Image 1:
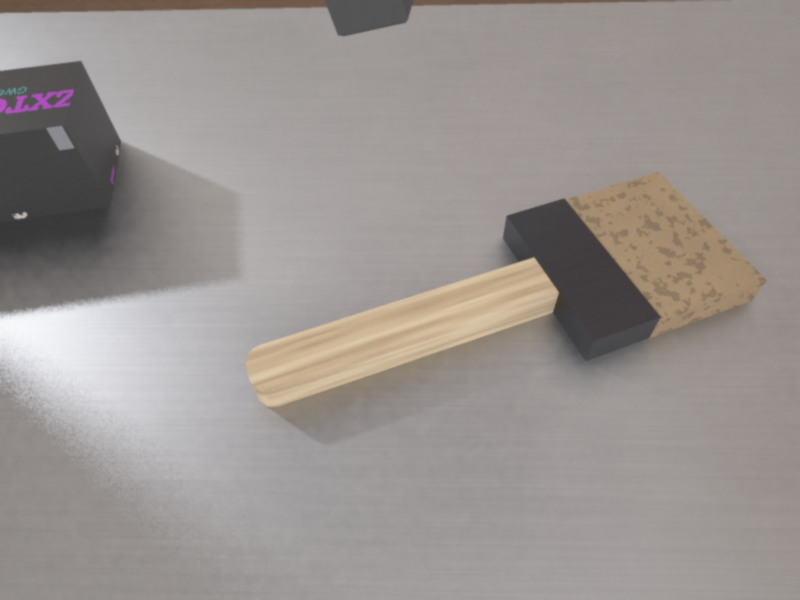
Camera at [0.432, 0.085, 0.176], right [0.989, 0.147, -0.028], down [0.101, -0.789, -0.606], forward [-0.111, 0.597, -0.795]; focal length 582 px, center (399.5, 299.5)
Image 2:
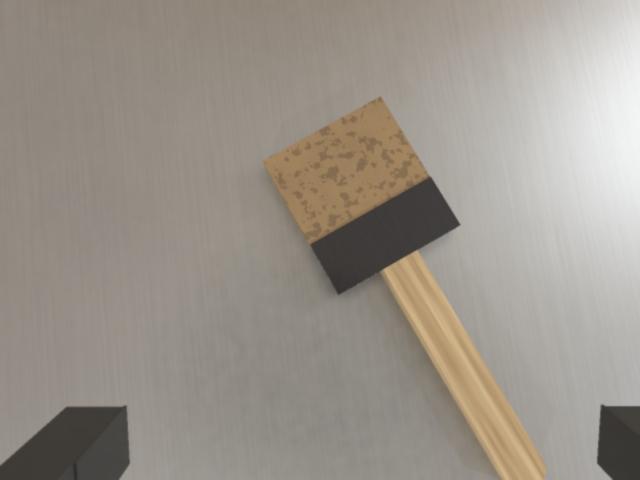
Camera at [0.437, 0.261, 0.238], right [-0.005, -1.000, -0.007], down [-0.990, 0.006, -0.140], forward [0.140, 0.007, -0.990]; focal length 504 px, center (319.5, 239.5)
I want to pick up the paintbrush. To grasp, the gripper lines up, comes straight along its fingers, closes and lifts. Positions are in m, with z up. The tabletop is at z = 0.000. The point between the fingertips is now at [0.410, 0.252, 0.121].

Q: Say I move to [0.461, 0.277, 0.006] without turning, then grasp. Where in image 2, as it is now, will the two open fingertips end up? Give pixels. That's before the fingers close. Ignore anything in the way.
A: [176, 259] and [401, 258]

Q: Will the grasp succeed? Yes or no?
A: No
